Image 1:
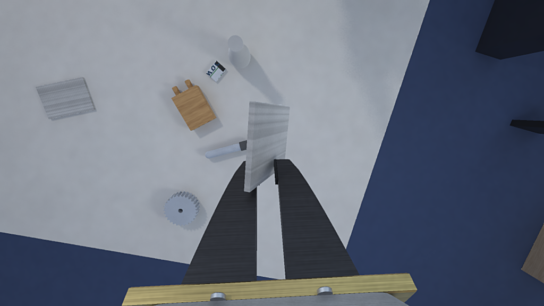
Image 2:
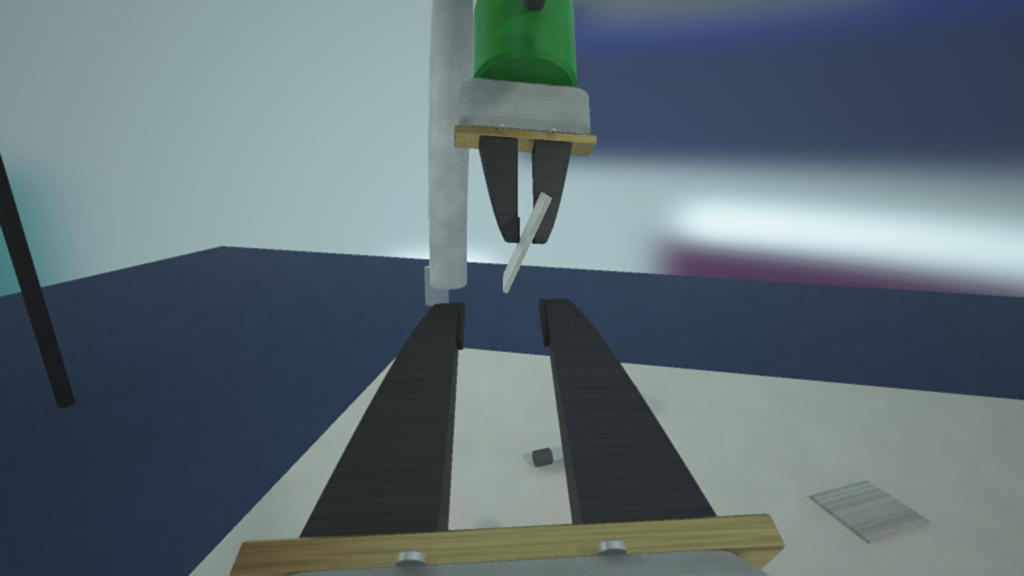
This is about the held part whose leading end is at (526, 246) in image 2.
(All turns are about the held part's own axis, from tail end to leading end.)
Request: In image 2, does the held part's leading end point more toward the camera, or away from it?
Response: toward
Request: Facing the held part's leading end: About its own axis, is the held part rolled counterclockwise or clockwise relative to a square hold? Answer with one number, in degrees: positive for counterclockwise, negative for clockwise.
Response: -21
